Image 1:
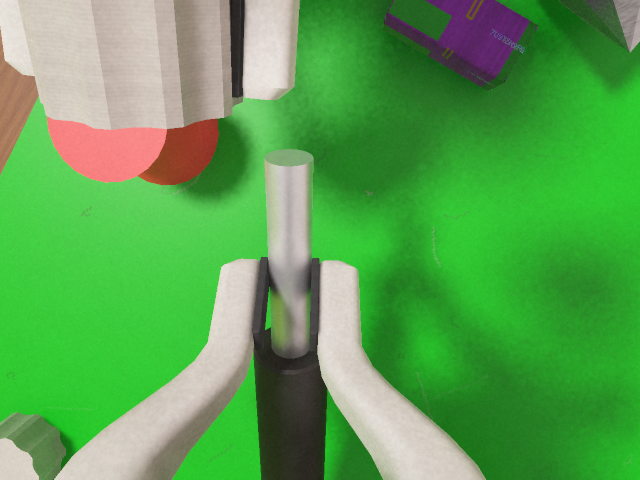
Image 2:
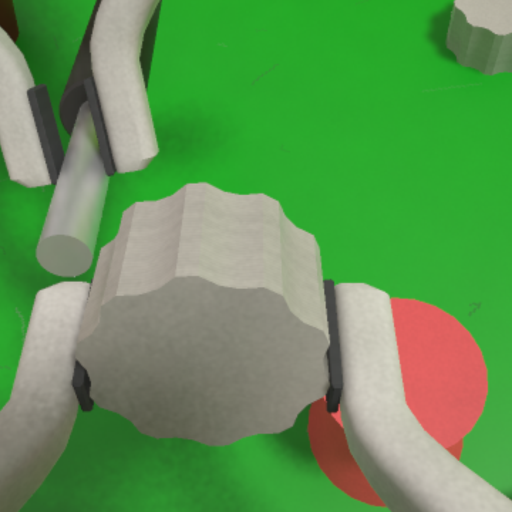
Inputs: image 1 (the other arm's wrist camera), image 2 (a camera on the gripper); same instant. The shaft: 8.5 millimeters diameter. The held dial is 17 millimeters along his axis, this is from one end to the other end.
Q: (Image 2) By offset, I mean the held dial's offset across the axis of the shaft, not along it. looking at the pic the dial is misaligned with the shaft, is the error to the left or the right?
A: to the right
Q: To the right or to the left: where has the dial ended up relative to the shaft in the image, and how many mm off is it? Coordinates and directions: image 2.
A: To the right, 21.4 mm
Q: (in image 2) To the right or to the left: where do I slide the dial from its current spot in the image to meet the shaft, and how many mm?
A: To the left, 21.4 mm
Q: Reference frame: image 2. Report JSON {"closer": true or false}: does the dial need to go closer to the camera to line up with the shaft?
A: {"closer": false}
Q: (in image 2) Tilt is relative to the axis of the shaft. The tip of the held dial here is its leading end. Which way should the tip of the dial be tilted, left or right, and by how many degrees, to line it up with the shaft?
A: Left, 2 degrees
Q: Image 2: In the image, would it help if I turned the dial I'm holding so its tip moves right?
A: No
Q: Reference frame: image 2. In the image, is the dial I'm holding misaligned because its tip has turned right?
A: Yes
